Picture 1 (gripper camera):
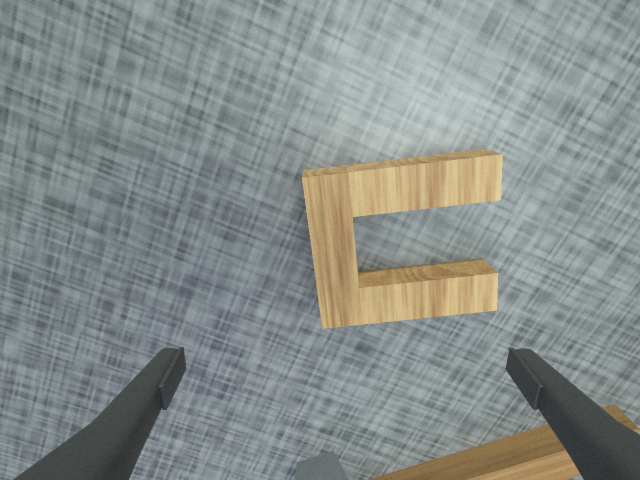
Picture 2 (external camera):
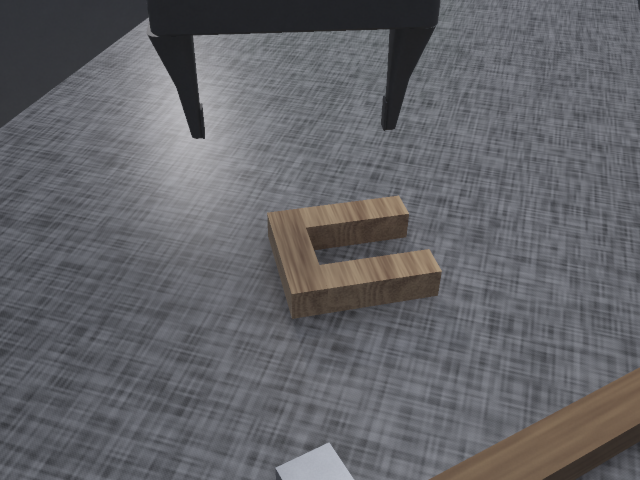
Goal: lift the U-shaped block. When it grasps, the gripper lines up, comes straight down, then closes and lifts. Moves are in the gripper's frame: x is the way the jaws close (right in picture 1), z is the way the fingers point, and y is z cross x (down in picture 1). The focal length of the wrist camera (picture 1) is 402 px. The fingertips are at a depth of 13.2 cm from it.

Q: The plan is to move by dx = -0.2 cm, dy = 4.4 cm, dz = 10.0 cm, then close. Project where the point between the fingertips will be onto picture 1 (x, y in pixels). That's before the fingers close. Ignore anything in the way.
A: (330, 316)

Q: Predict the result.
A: A finger catches its edge, and pushes it aside.
